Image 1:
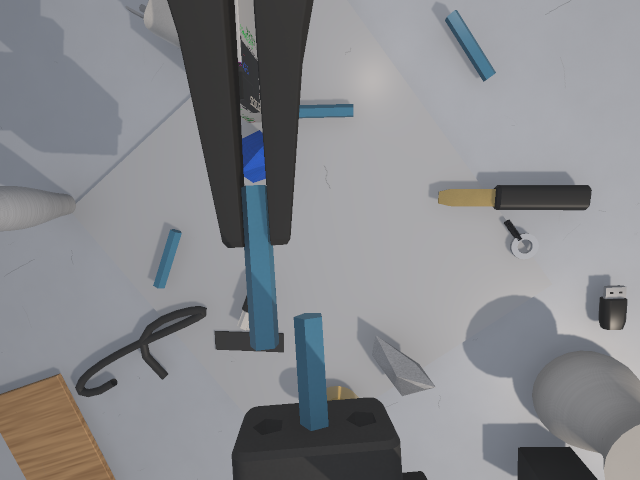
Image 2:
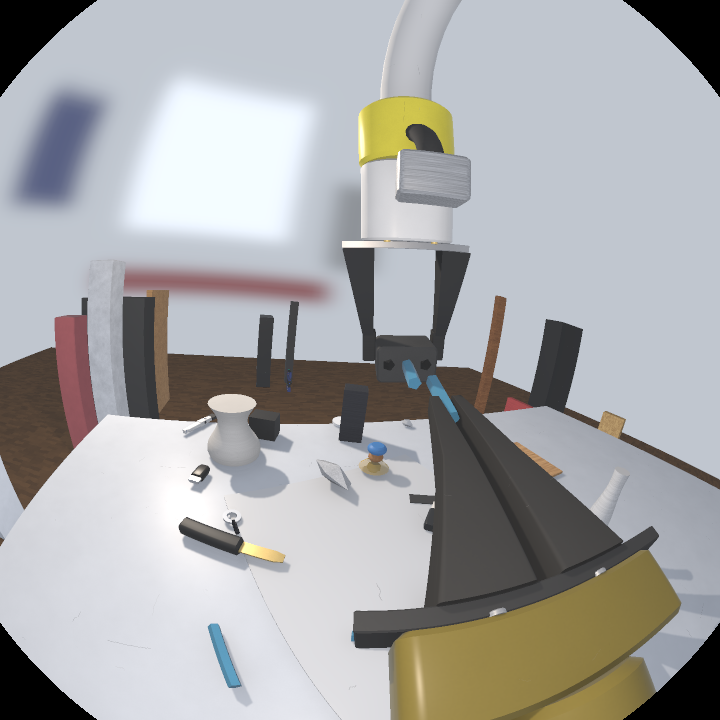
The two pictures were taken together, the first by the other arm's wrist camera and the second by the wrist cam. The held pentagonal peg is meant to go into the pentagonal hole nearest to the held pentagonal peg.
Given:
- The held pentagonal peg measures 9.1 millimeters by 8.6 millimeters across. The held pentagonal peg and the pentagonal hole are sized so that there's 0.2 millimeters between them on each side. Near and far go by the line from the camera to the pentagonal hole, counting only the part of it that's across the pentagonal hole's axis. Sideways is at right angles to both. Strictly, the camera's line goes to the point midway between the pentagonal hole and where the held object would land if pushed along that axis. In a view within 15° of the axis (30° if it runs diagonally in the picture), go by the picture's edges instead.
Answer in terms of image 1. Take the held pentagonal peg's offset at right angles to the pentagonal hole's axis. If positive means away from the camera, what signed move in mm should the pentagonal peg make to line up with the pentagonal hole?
-2.0 mm
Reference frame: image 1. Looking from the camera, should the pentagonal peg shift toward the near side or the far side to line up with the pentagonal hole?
Near side
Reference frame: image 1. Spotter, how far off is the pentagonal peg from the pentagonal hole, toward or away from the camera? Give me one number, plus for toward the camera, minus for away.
-2.0 mm
